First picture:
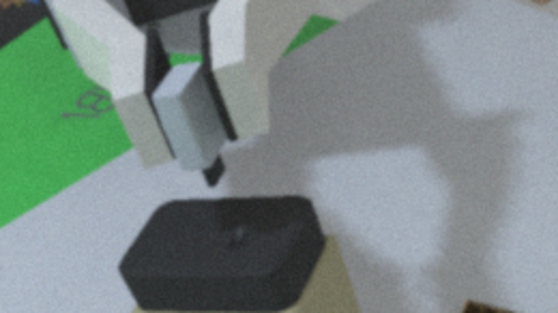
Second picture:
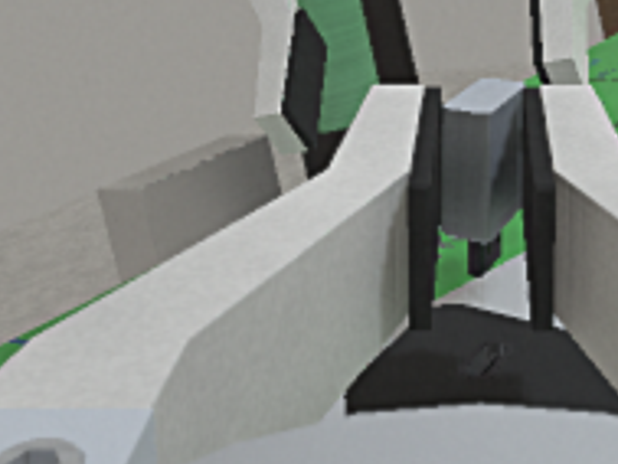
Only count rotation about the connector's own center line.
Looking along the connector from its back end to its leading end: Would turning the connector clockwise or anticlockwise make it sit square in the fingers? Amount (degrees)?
anticlockwise, 23°
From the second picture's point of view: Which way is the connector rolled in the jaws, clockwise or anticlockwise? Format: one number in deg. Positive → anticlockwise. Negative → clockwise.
-23
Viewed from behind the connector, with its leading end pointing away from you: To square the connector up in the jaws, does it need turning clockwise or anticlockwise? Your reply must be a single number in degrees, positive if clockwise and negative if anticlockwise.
-23
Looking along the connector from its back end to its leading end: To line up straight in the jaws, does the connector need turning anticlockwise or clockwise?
anticlockwise
